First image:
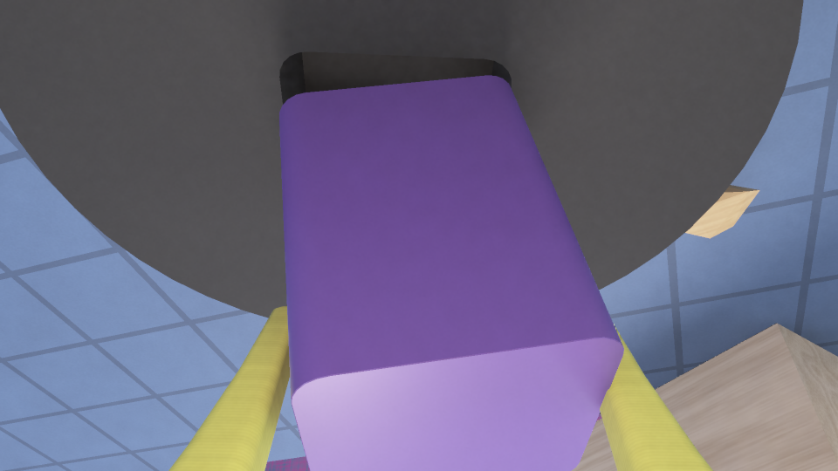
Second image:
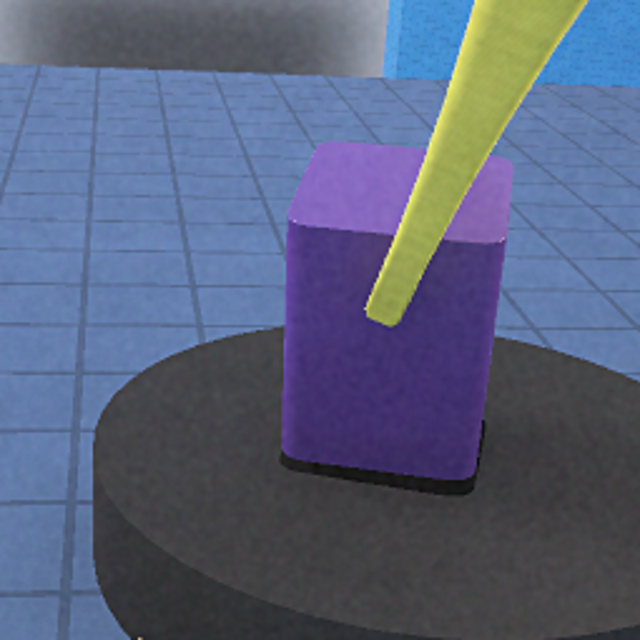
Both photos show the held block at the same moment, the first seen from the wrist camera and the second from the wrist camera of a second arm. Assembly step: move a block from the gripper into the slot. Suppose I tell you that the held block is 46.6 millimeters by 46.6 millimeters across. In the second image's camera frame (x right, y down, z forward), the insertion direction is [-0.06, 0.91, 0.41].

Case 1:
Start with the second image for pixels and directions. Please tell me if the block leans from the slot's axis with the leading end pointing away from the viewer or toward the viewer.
away
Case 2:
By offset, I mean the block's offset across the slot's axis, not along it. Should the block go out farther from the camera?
Yes
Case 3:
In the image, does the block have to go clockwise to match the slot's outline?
Yes.
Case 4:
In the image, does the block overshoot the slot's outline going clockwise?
No.
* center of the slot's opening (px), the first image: (394, 148)
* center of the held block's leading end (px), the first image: (399, 173)
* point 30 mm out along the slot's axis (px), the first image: (390, 247)
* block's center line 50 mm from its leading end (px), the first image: (442, 371)
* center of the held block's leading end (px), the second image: (386, 414)
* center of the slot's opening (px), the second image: (386, 440)
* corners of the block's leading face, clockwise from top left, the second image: (310, 355), (485, 376), (474, 483), (277, 457)
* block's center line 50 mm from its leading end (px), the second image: (401, 236)
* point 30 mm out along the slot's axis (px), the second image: (398, 331)
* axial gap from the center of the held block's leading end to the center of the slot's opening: 8 mm
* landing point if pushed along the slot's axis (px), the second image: (383, 442)
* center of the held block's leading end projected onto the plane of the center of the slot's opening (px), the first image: (400, 150)
